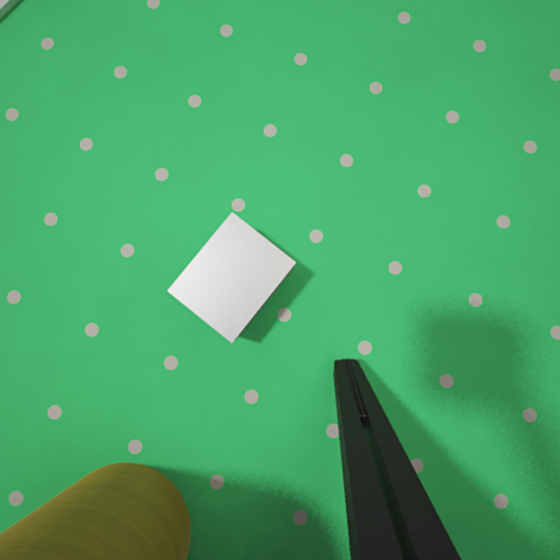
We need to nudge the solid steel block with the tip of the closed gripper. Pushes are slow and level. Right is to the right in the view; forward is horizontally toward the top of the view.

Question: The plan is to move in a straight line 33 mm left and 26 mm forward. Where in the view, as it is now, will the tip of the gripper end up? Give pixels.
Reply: [257, 295]

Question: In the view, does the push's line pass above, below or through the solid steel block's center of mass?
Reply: Through it

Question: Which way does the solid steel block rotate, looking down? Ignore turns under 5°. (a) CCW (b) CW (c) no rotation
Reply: c
